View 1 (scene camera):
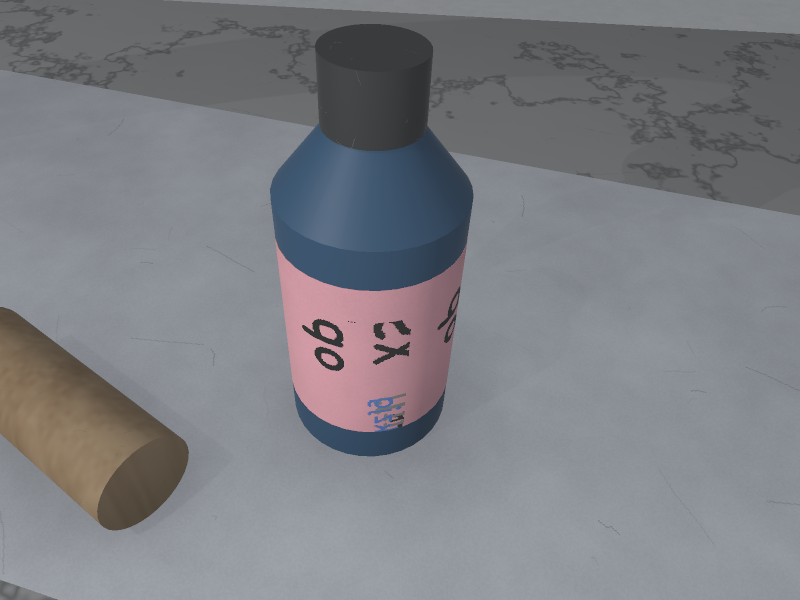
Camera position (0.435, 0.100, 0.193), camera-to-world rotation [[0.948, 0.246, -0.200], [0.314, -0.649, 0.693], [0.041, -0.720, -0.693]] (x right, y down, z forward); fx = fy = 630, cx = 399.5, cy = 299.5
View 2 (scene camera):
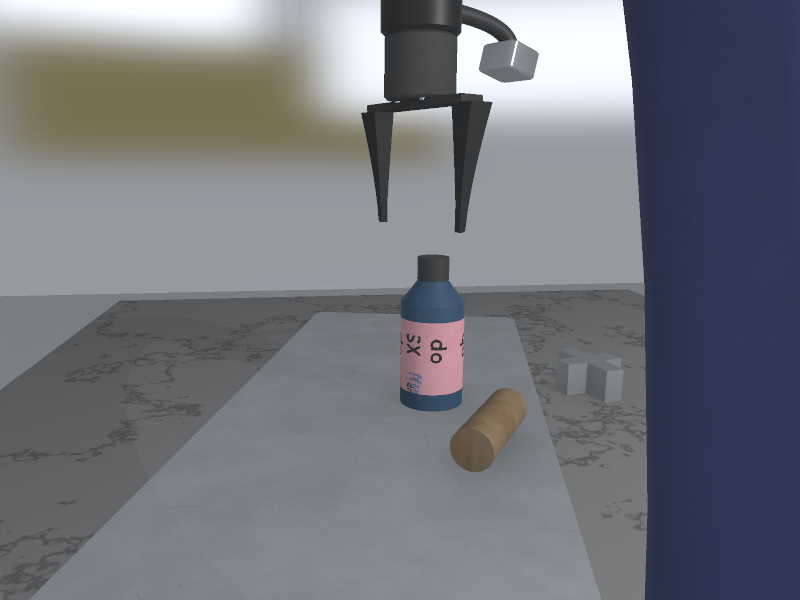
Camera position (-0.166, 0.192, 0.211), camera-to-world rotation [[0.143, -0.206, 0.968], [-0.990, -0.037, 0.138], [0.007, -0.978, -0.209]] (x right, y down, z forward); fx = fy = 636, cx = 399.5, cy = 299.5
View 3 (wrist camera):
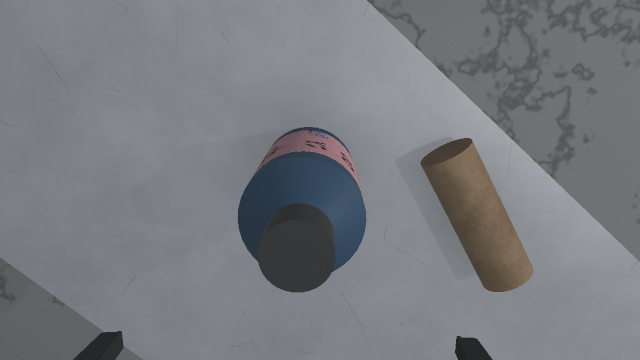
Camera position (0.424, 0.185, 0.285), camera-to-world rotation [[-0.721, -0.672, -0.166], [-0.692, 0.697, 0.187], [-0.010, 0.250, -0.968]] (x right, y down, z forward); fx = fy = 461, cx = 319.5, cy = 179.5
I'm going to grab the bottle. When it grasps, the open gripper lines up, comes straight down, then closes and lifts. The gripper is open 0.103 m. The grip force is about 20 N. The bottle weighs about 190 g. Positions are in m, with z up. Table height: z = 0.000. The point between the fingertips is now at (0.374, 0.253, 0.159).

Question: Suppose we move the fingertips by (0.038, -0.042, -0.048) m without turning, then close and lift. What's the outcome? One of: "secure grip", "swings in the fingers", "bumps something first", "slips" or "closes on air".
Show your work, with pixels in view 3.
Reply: Open fingertips: (164, 134) and (435, 138)
Their height above the table: 0.111 m
Way in: clear.
Between the pads: nothing. They close 0.023 m to the side of it.
Answer: closes on air

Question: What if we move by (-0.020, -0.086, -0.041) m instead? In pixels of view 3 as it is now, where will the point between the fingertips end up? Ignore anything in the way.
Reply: (495, 163)

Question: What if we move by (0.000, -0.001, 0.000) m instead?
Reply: (290, 340)

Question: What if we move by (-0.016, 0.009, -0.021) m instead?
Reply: (308, 349)

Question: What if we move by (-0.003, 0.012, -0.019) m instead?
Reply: (275, 336)
